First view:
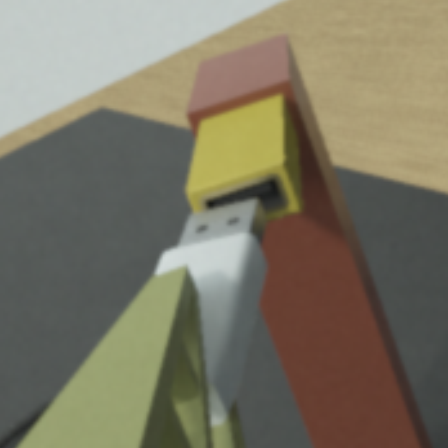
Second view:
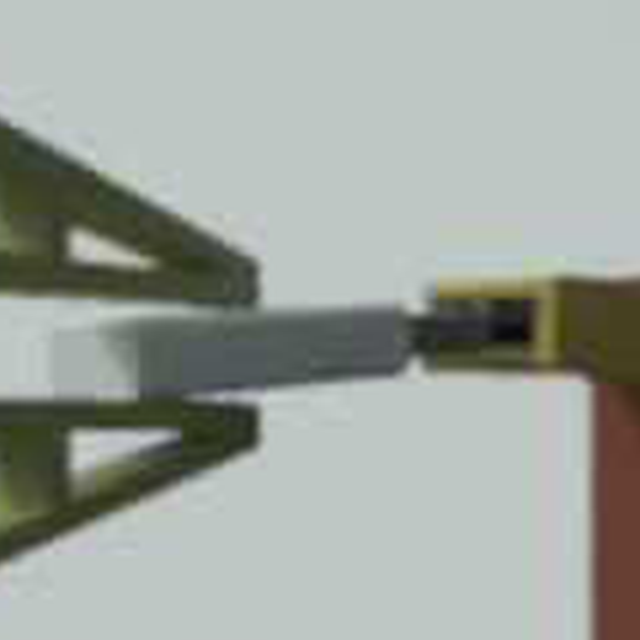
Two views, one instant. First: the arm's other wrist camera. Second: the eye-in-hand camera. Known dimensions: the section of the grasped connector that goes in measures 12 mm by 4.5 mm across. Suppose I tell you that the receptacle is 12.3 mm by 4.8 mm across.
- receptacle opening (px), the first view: (244, 201)
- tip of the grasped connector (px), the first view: (228, 217)
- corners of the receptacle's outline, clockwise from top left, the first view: (203, 200), (275, 177), (285, 203), (213, 226)
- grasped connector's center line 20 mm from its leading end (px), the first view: (204, 292)
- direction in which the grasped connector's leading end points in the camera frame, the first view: [0.15, -0.37, 0.92]
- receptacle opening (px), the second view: (485, 324)
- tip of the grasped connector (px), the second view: (448, 331)
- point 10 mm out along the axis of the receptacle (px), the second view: (426, 320)
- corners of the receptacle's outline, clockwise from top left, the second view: (436, 302), (536, 297), (536, 346), (436, 349)
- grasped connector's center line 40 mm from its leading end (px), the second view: (124, 359)
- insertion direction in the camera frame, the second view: [0.66, 0.00, 0.75]
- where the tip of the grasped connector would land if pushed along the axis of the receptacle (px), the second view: (462, 332)
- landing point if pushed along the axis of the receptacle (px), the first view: (229, 211)
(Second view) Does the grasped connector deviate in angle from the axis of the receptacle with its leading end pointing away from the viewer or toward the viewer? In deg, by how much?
toward, 9.4°
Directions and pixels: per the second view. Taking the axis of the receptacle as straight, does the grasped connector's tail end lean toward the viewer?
no
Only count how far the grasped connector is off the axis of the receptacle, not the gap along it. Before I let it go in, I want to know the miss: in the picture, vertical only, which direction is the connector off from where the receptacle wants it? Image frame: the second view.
Down
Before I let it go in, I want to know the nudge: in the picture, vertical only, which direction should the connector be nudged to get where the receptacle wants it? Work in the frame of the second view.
Up
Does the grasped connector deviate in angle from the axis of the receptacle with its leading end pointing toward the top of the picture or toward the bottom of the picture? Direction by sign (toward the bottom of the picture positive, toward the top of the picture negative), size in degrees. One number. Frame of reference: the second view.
-6.0
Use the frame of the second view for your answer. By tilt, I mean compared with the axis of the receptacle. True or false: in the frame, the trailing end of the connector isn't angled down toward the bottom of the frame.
False
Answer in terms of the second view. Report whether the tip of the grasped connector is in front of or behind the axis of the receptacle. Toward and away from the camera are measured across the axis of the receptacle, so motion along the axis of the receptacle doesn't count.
behind
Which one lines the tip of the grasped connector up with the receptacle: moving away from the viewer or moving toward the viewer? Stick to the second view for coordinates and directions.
toward
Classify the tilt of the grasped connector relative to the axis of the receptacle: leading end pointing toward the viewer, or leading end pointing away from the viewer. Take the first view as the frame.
toward
